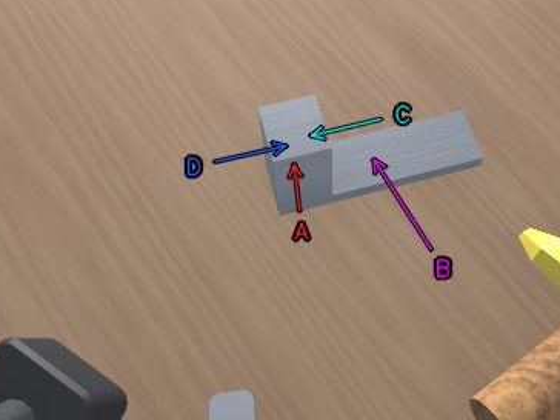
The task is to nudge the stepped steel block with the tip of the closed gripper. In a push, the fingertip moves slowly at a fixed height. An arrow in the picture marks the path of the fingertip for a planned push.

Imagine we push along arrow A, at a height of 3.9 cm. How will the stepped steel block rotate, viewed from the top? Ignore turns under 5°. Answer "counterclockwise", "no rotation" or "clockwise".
clockwise
